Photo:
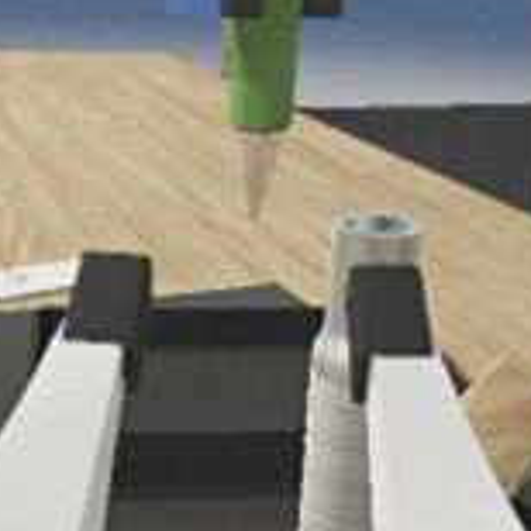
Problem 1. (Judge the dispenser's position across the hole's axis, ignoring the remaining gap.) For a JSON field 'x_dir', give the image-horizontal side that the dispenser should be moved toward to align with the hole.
right
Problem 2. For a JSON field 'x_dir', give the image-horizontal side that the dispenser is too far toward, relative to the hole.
left
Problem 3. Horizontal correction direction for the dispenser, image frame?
right
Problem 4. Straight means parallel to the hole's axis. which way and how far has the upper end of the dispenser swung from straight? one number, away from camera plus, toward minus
-8°
